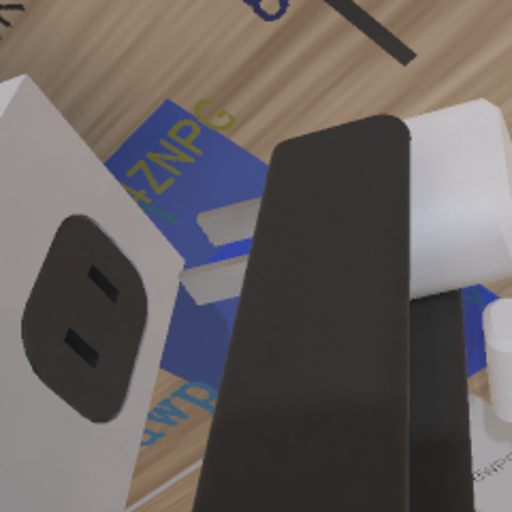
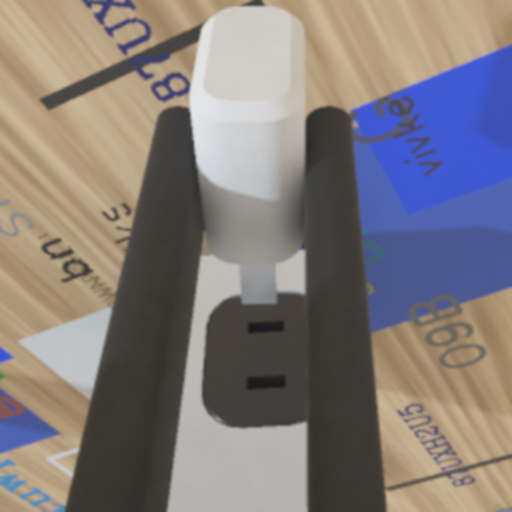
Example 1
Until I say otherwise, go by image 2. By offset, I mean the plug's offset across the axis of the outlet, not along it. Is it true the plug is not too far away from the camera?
No
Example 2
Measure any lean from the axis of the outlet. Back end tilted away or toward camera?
toward
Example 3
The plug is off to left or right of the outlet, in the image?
Right
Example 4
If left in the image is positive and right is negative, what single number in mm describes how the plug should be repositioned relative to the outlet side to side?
+0.7 mm
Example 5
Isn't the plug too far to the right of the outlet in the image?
Yes
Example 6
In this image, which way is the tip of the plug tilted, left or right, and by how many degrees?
Left, 2 degrees
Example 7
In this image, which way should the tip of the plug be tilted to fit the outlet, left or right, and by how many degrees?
Right, 2 degrees
